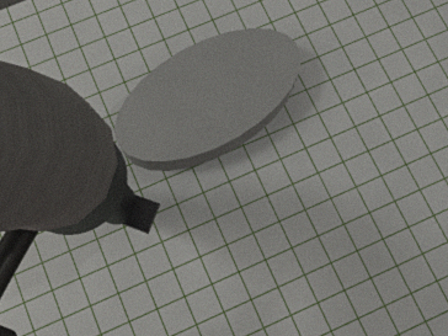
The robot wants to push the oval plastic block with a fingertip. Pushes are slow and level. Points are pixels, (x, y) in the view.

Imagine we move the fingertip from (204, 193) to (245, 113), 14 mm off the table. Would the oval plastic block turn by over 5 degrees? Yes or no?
Yes
